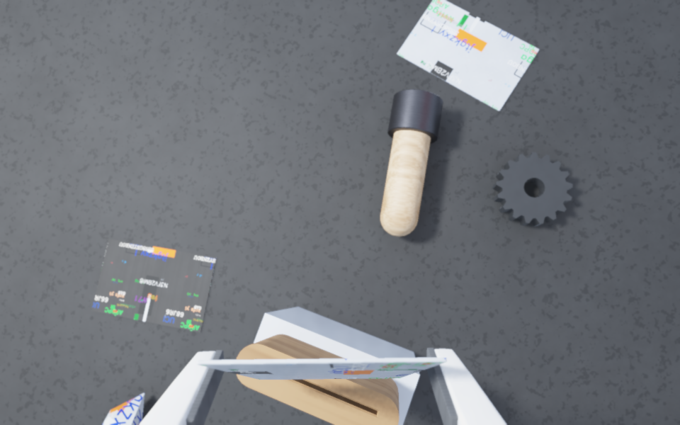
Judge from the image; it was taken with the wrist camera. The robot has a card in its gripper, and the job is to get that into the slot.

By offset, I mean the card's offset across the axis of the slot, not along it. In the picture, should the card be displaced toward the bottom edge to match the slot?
Yes
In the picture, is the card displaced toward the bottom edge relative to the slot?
No
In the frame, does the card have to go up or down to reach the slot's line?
It has to go down in the frame.
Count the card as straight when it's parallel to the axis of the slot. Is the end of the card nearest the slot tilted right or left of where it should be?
left
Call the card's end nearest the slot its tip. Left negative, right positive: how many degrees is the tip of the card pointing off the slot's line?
-7°
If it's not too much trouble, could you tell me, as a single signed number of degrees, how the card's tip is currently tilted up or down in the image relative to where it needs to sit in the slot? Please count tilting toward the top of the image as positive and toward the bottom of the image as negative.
-13°
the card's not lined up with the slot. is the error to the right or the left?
to the right
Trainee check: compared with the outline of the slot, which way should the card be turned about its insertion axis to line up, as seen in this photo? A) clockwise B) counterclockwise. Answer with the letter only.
A
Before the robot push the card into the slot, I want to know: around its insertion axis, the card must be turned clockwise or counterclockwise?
Clockwise
